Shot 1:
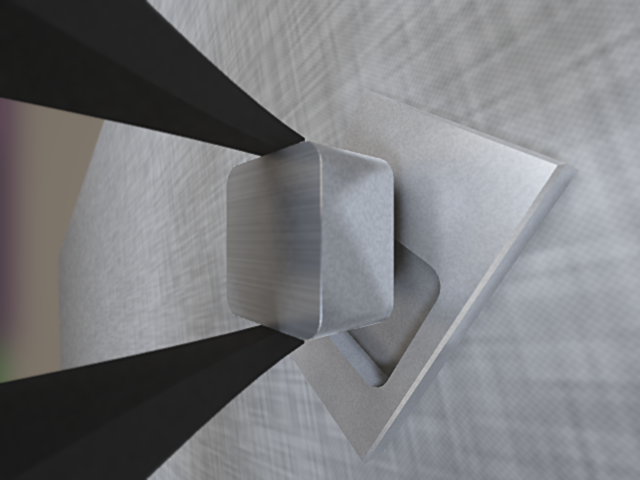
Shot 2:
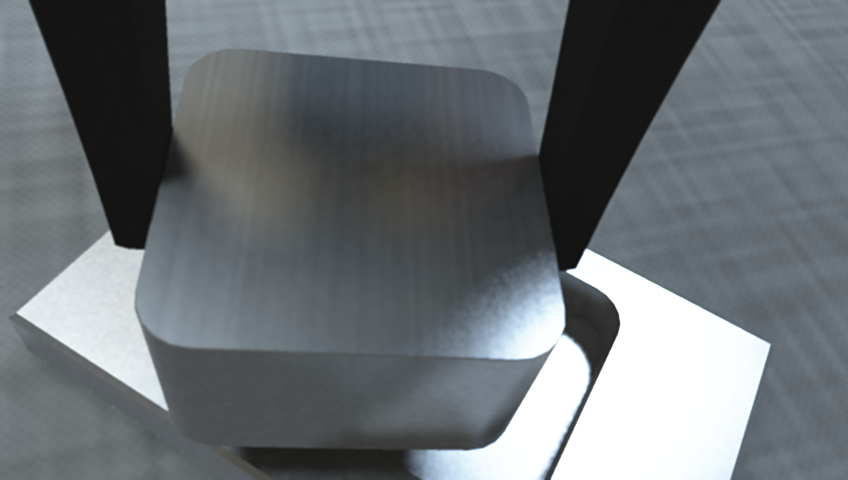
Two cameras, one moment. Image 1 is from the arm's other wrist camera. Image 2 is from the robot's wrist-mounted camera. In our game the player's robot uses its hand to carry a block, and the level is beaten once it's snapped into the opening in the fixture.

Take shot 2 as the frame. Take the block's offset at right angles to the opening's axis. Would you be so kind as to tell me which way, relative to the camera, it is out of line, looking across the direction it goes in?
Toward the camera
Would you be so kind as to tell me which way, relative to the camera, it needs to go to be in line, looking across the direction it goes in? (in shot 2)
Away from the camera
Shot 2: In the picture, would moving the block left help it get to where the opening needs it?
No
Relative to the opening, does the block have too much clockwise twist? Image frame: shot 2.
No.
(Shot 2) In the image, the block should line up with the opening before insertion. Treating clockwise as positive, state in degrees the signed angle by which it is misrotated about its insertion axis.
-32°
